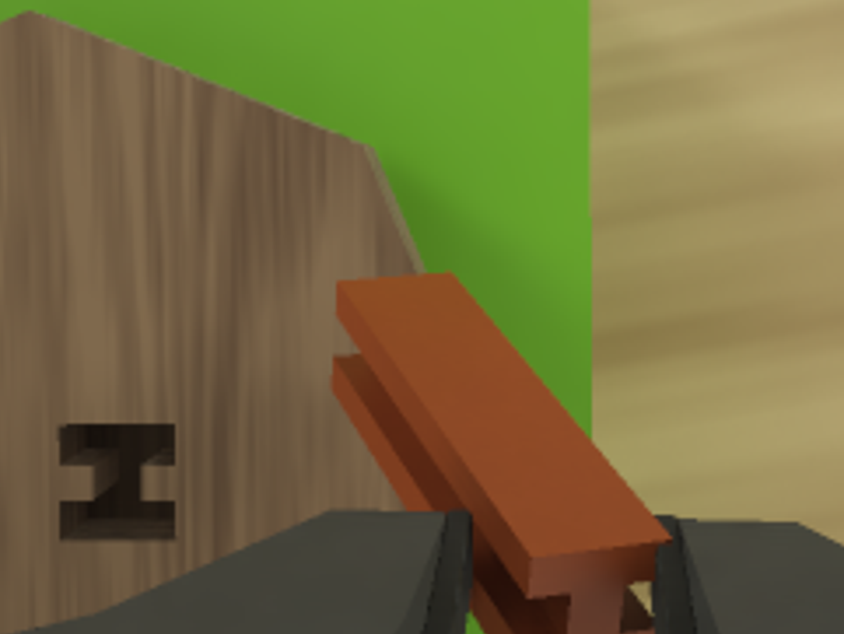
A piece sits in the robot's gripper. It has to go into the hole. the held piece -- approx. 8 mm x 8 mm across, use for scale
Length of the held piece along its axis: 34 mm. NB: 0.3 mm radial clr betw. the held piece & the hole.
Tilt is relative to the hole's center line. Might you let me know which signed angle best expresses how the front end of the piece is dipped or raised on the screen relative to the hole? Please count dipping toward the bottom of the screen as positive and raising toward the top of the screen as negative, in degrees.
-21.4°
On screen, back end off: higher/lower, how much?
Lower, 21.4°
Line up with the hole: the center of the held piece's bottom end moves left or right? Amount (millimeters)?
Left, 20.8 mm
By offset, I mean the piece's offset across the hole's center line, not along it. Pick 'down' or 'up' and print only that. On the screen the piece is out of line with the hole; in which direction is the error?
up
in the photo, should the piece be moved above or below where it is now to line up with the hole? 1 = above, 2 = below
2
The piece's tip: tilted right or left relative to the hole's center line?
Left
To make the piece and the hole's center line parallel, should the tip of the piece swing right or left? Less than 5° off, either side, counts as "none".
Right
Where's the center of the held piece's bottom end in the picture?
[391, 330]
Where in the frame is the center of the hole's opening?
[117, 482]
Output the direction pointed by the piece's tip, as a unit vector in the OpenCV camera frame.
[-0.33, -0.40, 0.85]
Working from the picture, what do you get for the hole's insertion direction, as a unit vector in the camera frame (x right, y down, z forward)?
[0.05, -0.04, 1.00]
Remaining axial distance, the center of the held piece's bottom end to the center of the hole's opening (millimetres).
Hard to tell from nearly end-on: roughly 9 to 25 mm. A look from the side would settle it.
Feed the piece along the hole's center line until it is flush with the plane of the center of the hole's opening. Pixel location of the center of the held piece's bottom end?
[401, 318]
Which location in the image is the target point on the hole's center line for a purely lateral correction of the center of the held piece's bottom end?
[84, 508]
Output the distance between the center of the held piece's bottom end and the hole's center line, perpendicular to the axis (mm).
24.0 mm
